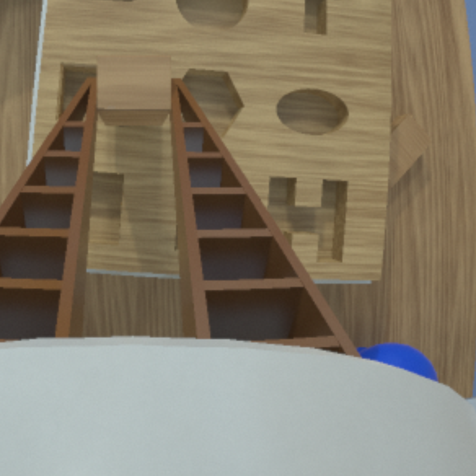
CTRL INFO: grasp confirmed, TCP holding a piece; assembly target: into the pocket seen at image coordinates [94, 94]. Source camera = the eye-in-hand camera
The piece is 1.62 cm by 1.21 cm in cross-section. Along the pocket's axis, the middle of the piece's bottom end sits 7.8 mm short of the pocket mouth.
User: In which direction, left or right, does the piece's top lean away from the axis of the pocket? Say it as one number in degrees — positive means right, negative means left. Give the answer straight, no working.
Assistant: -1

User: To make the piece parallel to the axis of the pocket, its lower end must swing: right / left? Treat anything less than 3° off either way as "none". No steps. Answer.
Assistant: none

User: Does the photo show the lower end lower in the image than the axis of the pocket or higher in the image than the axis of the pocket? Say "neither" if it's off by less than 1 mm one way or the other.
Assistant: lower

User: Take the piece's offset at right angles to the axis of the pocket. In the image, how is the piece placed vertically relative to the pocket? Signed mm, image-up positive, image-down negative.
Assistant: -4.0 mm
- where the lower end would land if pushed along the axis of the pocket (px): (133, 107)
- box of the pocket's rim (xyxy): [58, 65, 130, 123]
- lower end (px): (133, 104)
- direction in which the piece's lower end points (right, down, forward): [-0.03, 0.11, 0.99]
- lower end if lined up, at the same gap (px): (93, 90)
